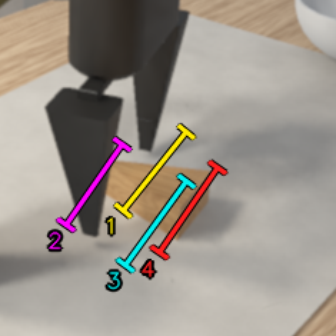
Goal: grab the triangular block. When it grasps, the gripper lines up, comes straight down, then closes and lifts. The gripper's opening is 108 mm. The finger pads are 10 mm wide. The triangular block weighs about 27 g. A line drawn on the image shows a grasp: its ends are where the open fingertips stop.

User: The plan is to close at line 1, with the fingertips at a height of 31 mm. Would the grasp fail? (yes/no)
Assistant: yes
